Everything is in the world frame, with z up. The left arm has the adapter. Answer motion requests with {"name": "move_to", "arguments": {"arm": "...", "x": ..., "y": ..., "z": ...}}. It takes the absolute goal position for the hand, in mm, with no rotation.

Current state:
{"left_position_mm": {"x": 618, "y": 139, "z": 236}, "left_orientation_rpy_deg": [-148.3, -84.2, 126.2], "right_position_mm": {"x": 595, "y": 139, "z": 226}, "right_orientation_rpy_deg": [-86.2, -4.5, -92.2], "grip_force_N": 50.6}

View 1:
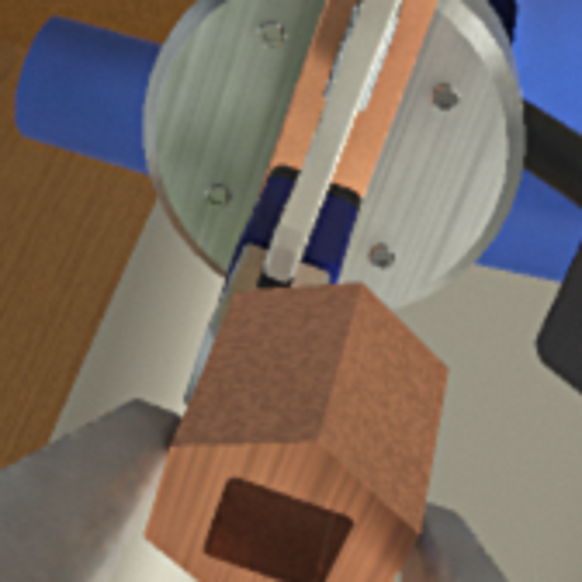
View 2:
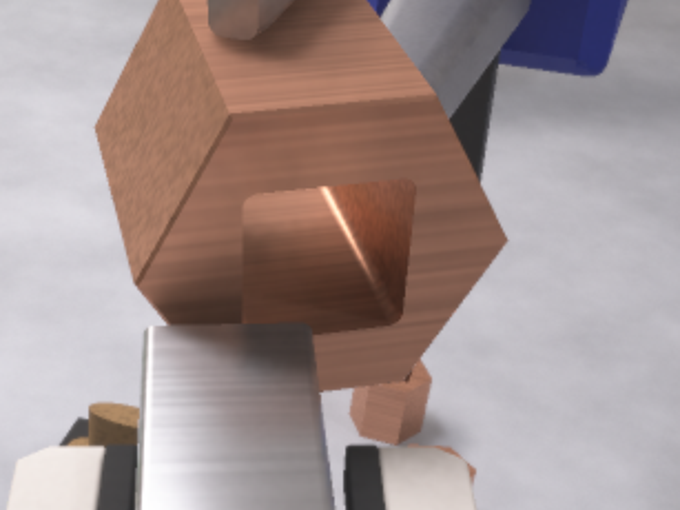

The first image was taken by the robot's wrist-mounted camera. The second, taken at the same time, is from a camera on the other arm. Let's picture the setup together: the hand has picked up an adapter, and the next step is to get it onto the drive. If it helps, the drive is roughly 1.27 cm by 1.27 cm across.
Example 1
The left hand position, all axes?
{"x": 618, "y": 139, "z": 236}
